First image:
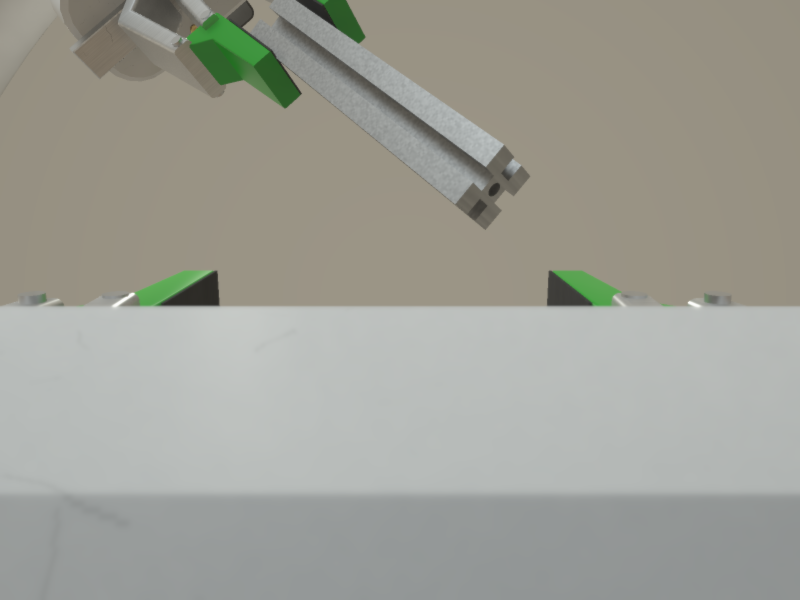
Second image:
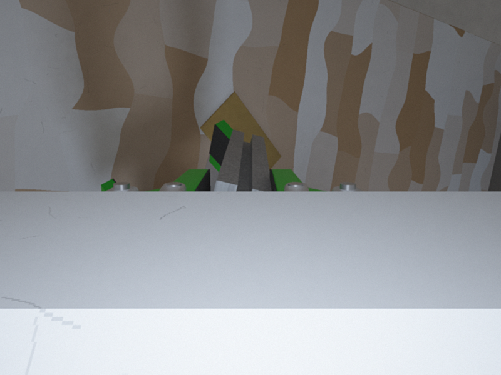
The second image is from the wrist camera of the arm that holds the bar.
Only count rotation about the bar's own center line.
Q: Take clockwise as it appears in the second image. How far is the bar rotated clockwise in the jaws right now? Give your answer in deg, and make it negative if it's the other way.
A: 14
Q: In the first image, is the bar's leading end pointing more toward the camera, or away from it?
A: toward
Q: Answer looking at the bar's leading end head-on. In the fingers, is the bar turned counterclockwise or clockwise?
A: counterclockwise
